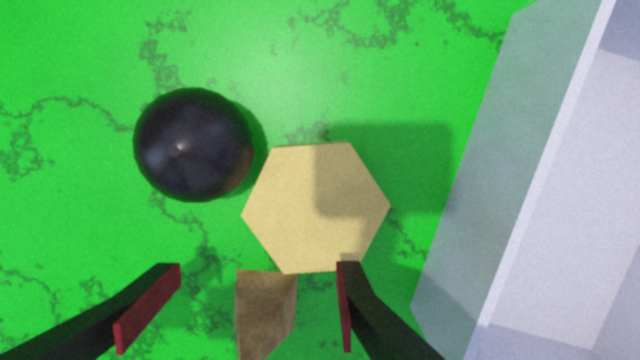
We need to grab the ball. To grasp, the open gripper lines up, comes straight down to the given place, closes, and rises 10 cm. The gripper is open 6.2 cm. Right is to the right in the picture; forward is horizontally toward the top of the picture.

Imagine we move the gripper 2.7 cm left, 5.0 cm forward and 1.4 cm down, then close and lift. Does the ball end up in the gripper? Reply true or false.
true
